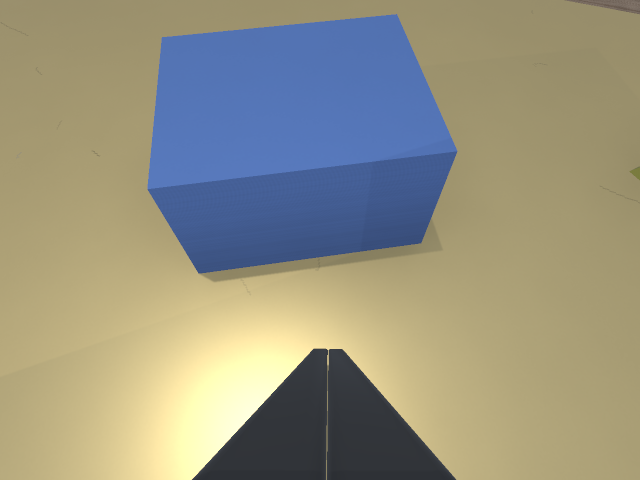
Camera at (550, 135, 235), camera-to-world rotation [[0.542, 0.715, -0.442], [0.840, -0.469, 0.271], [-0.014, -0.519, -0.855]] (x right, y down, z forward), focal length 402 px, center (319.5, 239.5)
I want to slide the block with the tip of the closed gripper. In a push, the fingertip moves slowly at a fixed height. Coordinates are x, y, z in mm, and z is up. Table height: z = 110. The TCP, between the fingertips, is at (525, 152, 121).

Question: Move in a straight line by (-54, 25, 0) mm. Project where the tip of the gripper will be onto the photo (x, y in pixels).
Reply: (303, 194)

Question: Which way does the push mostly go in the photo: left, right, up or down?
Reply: up

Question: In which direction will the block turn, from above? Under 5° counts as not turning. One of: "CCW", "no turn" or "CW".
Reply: no turn
